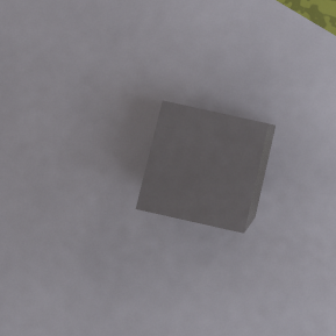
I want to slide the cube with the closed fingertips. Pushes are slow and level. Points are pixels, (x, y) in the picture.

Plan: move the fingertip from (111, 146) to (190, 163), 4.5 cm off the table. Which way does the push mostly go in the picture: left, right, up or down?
right

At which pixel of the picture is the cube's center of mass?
(212, 163)

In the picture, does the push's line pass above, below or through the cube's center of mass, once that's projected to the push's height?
Through it

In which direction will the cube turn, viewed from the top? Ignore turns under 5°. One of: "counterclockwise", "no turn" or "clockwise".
no turn
